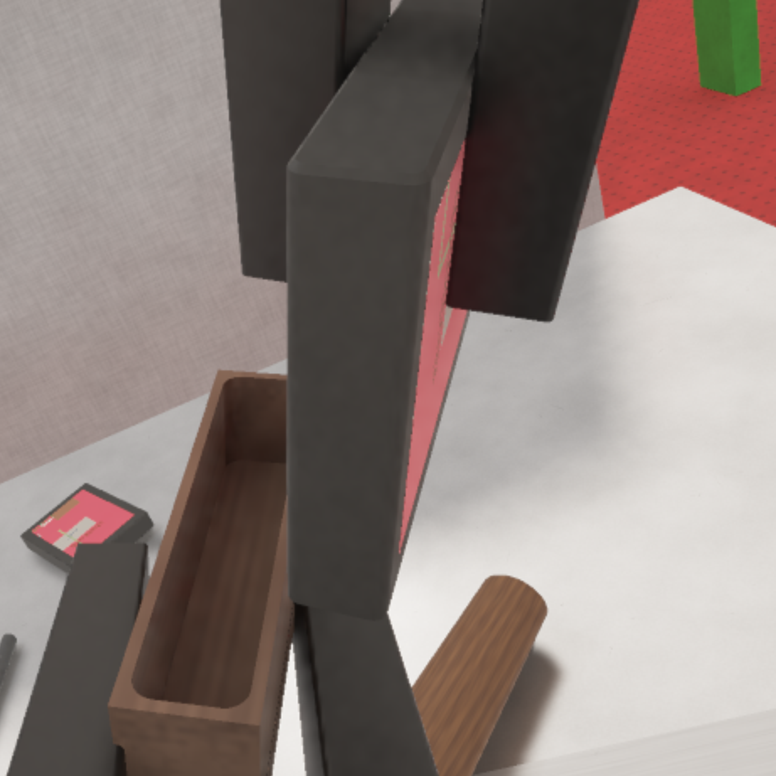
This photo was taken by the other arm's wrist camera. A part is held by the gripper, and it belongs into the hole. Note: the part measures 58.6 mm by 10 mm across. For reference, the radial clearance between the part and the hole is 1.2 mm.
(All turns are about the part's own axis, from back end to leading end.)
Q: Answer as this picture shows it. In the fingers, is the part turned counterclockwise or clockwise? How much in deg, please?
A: Counterclockwise, 2 deg
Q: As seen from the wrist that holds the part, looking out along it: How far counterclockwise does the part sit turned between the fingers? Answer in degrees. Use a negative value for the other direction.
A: 2
